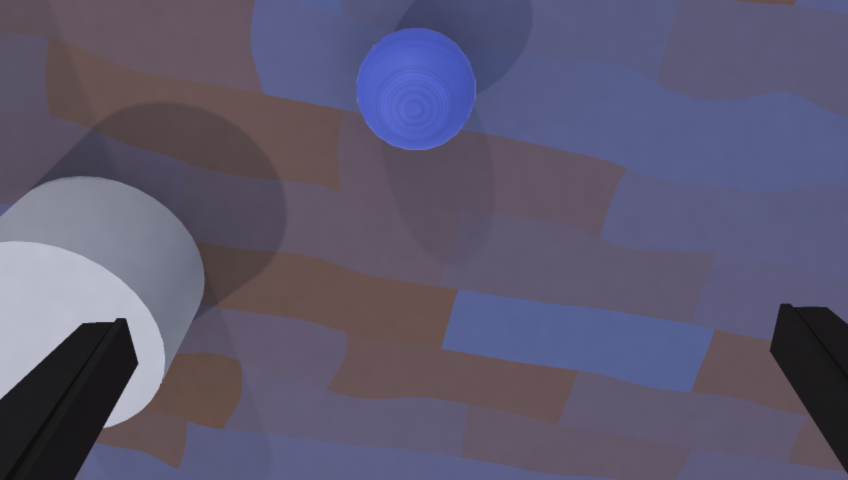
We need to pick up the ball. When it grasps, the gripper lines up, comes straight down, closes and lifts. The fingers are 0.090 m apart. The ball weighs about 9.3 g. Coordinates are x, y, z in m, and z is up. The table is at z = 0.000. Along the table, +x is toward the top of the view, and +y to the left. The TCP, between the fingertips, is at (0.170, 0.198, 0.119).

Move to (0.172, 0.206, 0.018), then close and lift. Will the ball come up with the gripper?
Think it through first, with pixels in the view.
Open fingertips: (241, 98) and (591, 87)
Their height above the table: 0.018 m
Way in: clear.
The fingers overlap it by 0.013 m from their tips.
Width at the pads: 0.029 m
Once gripped, the pads press on it about 10° from head-on.
Weight: about 9.3 g
Center of mass: (416, 89), 0.000 m horizontally from the middle of where it's gripped
The pads can hold that.
Answer: Yes

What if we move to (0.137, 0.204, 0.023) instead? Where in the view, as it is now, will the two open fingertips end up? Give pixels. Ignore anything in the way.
(258, 226) and (587, 218)

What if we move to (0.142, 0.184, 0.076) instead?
(296, 322) and (729, 313)
